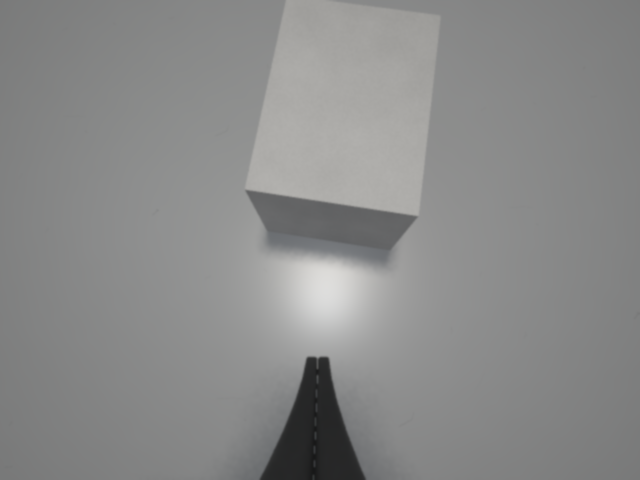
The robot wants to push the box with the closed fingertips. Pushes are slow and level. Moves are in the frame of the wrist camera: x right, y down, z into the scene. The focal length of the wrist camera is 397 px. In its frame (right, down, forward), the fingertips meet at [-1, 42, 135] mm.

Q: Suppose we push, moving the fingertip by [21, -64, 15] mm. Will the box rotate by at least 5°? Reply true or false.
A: true

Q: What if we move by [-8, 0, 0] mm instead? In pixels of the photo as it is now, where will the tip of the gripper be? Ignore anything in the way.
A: [295, 364]

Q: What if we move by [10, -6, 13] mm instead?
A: [345, 336]

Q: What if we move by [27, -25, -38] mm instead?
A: [425, 310]

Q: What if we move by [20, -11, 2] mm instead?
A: [375, 330]

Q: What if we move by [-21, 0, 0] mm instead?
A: [254, 364]

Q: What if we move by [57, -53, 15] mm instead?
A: [468, 211]
